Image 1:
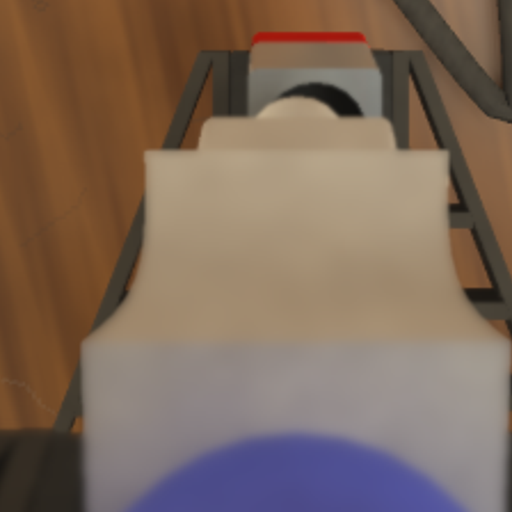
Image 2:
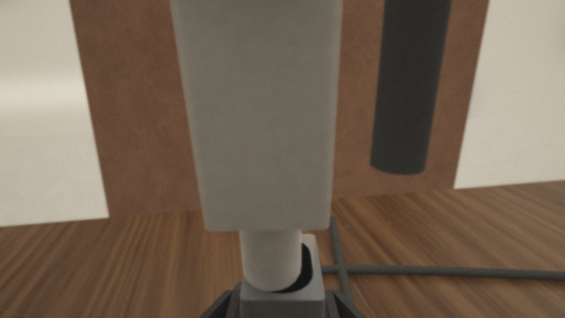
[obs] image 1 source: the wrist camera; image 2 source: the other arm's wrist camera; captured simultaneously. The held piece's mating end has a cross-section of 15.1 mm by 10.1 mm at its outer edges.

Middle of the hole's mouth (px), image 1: (314, 158)
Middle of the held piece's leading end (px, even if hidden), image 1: (297, 165)
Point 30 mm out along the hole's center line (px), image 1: (326, 257)
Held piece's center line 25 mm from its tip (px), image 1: (296, 279)
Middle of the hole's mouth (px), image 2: (282, 262)
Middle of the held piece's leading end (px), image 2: (272, 259)
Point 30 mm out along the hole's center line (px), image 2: (282, 98)
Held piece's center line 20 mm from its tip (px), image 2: (268, 161)
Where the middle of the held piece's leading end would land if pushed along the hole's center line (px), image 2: (272, 263)
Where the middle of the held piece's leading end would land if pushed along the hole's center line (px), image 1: (296, 162)

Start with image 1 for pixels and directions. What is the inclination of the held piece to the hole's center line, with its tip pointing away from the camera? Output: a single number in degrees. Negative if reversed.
-6

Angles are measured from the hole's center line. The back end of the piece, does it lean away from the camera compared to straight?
Yes

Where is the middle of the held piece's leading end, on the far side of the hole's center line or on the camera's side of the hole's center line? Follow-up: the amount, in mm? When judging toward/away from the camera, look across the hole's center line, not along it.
0 mm

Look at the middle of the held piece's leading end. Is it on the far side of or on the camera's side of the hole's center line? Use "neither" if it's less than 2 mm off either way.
neither

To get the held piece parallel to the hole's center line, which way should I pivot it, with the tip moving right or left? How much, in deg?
2° left

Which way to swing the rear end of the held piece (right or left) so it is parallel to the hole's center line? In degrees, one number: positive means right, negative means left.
2

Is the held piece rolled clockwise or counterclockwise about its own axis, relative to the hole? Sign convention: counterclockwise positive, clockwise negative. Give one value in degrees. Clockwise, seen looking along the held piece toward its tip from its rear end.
0

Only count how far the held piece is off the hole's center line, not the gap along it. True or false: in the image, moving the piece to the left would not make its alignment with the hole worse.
False

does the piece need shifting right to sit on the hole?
yes

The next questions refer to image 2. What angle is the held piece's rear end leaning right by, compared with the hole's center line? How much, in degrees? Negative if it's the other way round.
-1

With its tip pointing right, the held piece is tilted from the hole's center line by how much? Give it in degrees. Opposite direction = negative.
1

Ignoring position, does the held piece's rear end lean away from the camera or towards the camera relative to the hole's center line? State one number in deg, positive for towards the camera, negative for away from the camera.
6

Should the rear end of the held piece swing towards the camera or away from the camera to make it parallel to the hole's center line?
Away
